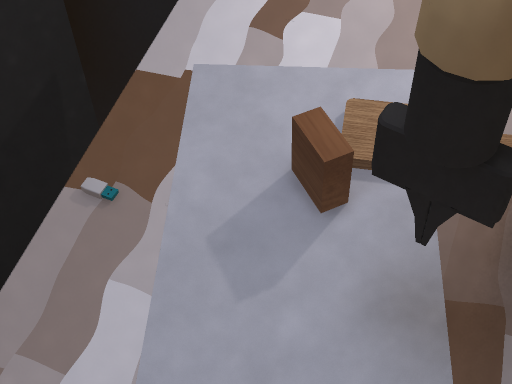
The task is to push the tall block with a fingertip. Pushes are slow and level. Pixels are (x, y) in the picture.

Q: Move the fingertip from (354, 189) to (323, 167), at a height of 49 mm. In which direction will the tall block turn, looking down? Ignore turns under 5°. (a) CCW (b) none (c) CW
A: c
